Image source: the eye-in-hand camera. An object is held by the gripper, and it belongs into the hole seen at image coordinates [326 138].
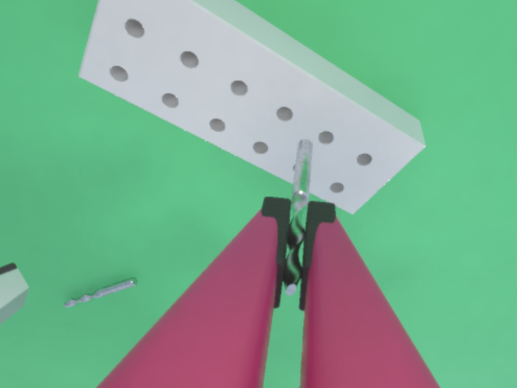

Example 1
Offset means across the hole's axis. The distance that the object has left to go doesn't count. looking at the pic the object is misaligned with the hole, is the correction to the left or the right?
to the right

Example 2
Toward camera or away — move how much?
4.1 mm away from the camera.

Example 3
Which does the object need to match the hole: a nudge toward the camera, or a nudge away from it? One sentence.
It needs a nudge away from the camera.

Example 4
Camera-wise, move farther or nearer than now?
Farther
